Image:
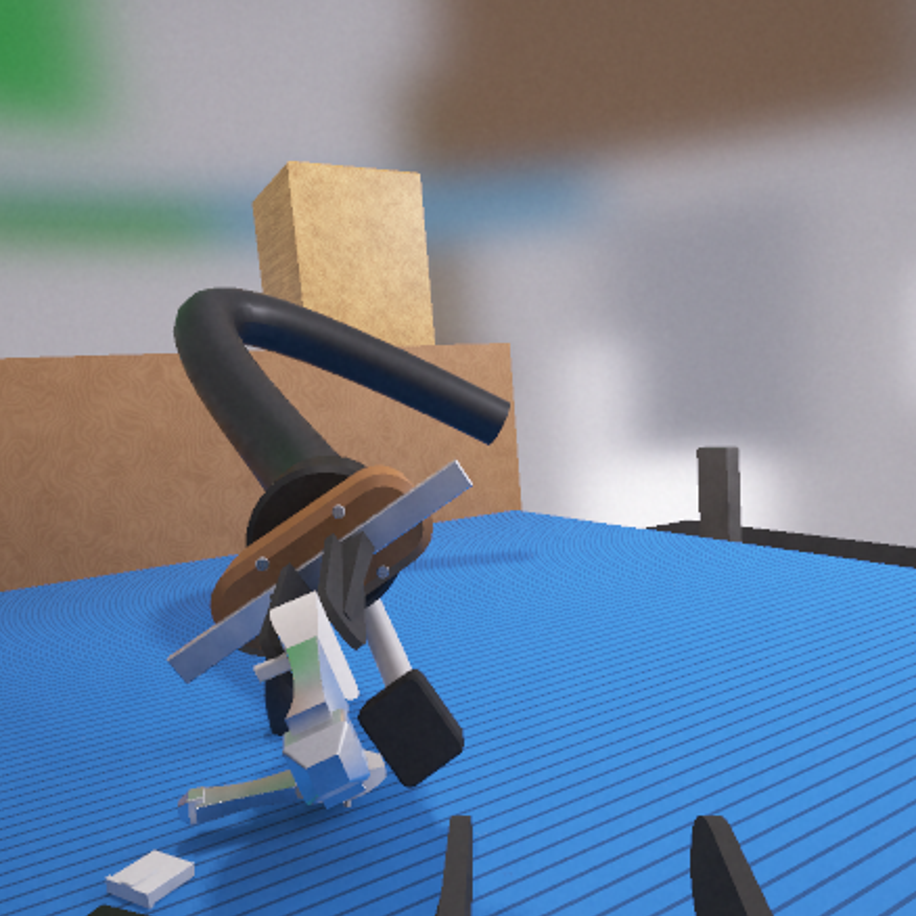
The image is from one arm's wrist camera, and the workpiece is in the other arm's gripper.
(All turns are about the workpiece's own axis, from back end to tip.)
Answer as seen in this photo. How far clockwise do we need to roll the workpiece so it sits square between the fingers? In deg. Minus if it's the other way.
-13
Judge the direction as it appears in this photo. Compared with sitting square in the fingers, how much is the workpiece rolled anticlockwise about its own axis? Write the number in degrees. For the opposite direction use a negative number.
-13
